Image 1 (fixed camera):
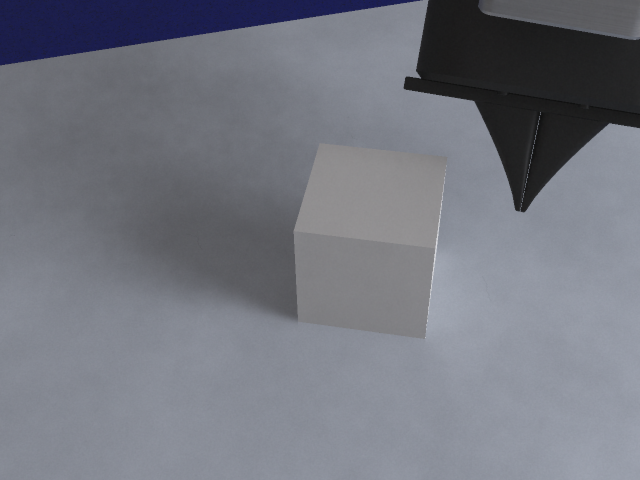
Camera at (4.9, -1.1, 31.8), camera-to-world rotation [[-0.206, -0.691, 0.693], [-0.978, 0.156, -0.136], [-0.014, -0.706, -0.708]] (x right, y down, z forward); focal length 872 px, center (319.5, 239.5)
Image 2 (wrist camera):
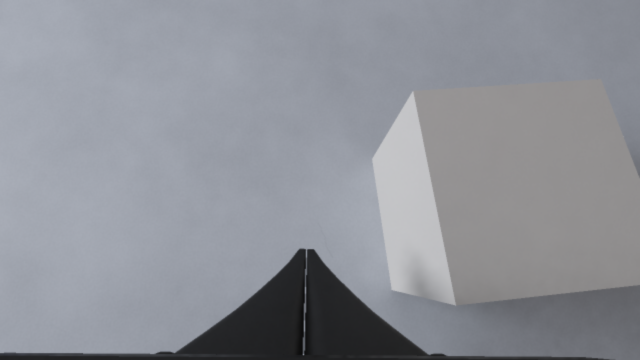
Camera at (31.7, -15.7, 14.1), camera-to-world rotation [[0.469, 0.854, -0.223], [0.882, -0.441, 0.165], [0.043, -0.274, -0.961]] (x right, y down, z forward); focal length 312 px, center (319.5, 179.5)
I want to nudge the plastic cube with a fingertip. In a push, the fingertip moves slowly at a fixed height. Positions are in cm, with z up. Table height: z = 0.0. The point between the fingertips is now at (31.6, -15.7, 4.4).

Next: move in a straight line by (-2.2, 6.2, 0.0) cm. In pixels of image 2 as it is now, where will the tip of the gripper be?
(435, 122)

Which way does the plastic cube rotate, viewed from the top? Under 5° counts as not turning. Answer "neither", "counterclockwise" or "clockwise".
clockwise
